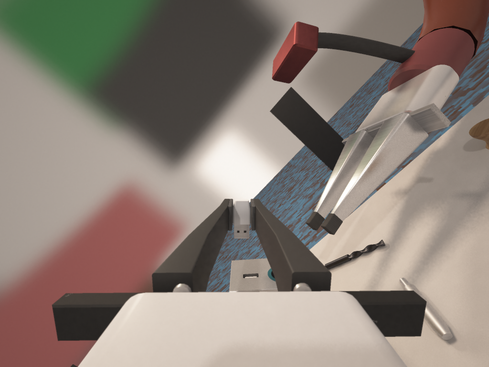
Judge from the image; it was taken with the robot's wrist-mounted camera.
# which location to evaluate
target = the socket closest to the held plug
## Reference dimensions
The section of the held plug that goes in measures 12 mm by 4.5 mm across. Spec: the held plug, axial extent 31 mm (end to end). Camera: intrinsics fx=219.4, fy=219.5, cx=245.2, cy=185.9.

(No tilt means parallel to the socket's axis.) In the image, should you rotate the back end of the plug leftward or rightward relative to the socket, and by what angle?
Leftward, 4°
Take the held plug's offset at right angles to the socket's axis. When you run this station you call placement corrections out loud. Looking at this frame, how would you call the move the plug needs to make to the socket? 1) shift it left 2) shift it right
2
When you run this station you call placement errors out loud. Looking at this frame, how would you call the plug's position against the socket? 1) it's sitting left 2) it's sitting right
1
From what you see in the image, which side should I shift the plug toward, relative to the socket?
The right
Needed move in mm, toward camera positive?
3 mm
